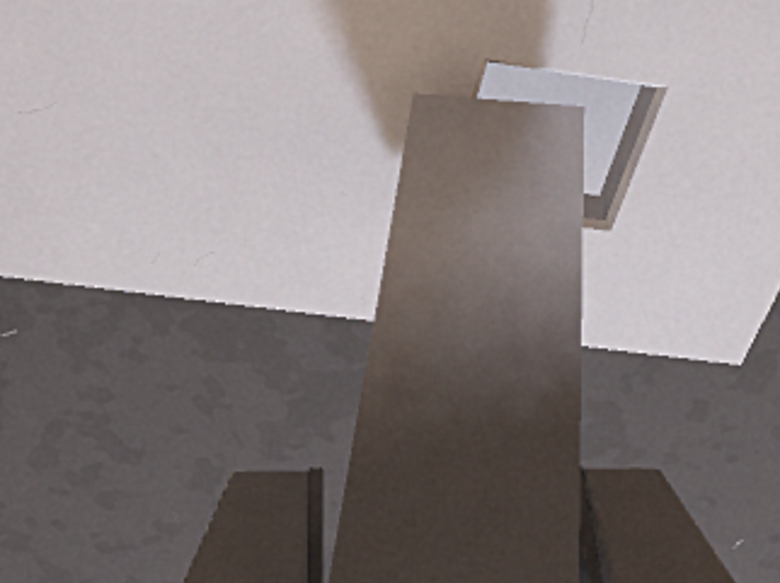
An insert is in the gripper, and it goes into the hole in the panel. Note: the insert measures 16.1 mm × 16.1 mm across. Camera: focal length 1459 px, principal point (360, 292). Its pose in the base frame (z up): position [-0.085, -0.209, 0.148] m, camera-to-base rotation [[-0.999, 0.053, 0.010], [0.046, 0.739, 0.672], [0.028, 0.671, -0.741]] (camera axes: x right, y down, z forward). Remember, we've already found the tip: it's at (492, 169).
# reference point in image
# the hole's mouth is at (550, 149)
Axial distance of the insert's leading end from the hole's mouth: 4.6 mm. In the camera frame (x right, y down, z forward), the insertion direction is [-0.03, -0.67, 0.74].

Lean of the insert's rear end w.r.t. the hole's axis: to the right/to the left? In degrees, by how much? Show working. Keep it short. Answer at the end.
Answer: Tip at (492, 169)
30 mm back along its center line: (472, 381)
If it were straight, that would be at (526, 389)
The difference has a component of 51.4 px to the left
At about 12.13 px/mm, that's 51.4 / 12.13 = 4.2 mm
Its rear end leans asin(4.2 / 30) = 8° that way, so its tip points to the right
So: 8° left
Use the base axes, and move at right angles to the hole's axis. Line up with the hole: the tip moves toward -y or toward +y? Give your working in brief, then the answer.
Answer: Move to the right ≈ 6.0 mm, along [-0.99, -0.17, 0.00]
Move away from the viewer ≈ 2.5 mm, along [-0.17, 0.99, 0.00]
y: 6.0 × -0.17 + 2.5 × 0.99 = 1.5 mm
So: +y
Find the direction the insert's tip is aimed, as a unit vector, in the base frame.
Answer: [-0.15, 0.03, -0.99]
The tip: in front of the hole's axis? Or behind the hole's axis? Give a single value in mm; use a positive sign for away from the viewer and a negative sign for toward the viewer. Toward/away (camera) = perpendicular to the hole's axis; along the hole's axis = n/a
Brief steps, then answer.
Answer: Tip at (492, 169), hole at (550, 149)
Gap along the axis ≈ 4.6 mm
Pushed straight in, it lands at (488, 141)
Its miss has a component of 19.8 px toward the viewer
Scale that way ≈ 7.93 px/mm
Offset = 19.8 / 7.93 = 2.5 mm
So: -2.5
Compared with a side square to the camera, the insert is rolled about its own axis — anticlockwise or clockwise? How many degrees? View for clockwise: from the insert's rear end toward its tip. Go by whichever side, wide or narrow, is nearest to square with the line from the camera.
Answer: 0°
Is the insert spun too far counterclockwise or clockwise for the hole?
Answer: Counterclockwise
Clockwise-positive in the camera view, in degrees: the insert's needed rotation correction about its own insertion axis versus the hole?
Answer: 10°
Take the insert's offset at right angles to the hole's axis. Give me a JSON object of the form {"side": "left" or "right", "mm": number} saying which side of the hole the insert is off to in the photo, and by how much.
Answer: {"side": "left", "mm": 6.0}
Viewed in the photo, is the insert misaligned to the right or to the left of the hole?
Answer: Left
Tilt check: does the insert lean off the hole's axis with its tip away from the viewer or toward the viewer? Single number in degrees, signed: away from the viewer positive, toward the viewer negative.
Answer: 3
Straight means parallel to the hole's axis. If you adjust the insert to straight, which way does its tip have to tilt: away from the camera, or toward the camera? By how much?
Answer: Toward the camera, 3 degrees
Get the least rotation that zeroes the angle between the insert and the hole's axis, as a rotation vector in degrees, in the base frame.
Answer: [-2, -9, 0]
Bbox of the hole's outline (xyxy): [447, 66, 658, 225]
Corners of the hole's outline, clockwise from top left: (488, 66), (658, 91), (606, 225), (447, 204)
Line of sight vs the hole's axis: 38°
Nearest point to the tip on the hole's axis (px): (555, 177)
